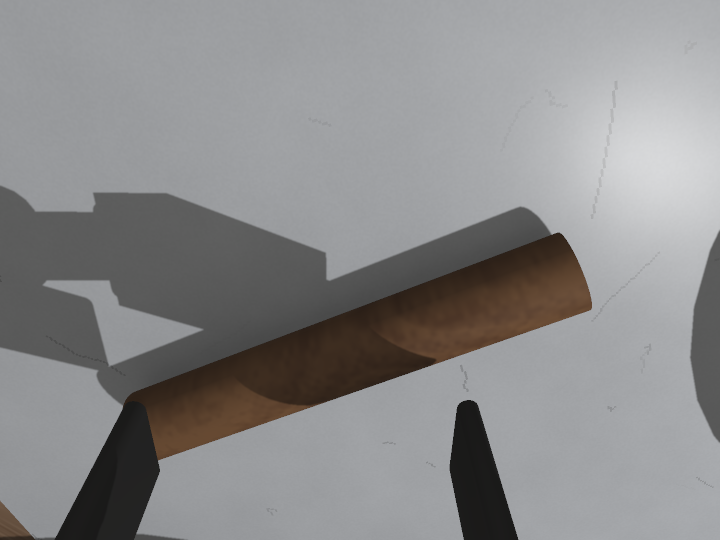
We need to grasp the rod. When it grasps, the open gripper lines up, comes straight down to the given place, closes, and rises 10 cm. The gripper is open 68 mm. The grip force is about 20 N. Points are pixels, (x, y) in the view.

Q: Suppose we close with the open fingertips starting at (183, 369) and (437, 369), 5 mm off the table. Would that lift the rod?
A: No
